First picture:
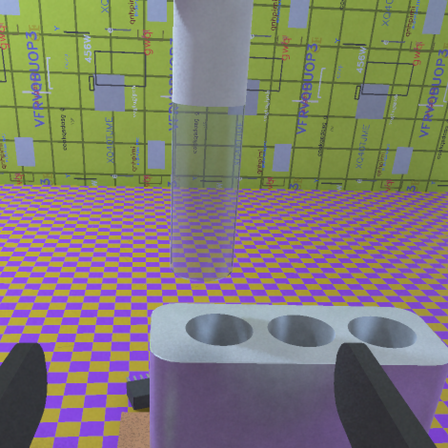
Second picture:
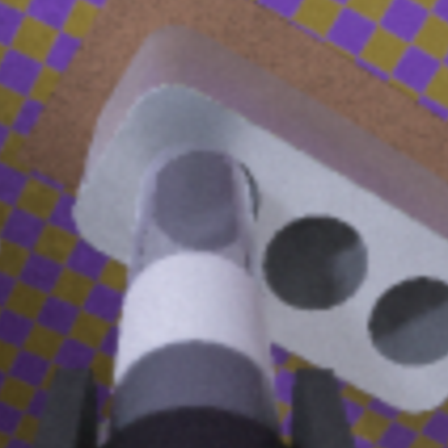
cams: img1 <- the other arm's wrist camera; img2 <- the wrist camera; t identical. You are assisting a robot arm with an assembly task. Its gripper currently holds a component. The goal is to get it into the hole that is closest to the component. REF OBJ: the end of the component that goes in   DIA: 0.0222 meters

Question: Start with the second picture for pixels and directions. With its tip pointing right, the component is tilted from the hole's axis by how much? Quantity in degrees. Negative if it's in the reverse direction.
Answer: 0.3

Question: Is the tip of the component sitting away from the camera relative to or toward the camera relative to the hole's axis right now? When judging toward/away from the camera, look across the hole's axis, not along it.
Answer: toward

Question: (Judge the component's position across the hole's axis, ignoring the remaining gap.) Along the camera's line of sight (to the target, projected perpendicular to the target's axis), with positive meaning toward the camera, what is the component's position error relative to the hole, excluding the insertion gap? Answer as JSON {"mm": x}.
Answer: {"mm": 9.8}

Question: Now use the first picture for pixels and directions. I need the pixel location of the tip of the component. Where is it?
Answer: (201, 270)

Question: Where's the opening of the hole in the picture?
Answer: (219, 328)

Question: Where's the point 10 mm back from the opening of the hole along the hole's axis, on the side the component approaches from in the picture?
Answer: (221, 303)

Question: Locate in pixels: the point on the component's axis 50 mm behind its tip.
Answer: (208, 119)

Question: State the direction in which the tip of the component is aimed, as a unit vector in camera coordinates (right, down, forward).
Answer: [-0.03, 0.87, 0.50]

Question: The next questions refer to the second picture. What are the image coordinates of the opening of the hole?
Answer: (204, 201)

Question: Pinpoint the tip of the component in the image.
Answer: (194, 192)

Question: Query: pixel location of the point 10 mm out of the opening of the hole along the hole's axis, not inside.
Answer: (205, 218)

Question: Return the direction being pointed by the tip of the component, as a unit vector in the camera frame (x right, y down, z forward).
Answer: [0.00, -0.51, 0.86]

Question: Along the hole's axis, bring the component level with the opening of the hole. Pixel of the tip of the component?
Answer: (193, 160)

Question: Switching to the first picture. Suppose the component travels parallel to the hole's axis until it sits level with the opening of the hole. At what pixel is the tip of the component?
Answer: (198, 319)
